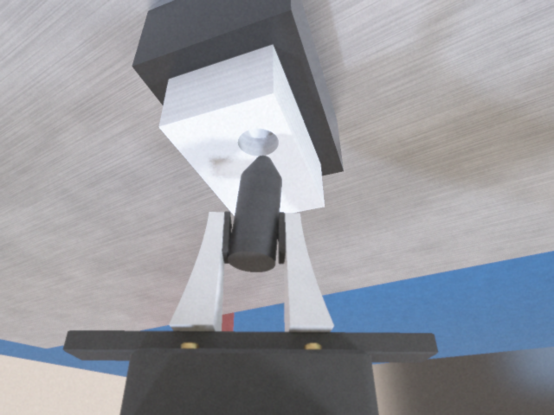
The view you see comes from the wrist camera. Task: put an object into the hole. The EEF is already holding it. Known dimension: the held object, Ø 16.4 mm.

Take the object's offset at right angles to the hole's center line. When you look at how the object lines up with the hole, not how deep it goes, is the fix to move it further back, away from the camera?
Yes
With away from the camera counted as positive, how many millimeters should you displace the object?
3 mm
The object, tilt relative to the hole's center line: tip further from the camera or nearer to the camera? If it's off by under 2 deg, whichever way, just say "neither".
neither
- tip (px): (263, 160)
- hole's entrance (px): (258, 142)
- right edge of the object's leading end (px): (271, 161)
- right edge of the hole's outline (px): (278, 143)
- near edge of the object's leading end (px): (263, 155)
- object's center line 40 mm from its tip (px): (253, 248)
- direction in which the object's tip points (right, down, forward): [0.09, -0.84, 0.54]
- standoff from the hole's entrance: 12 mm
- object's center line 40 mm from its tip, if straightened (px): (263, 249)
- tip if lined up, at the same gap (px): (257, 165)
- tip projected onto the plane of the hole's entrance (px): (263, 137)
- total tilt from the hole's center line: 5 deg
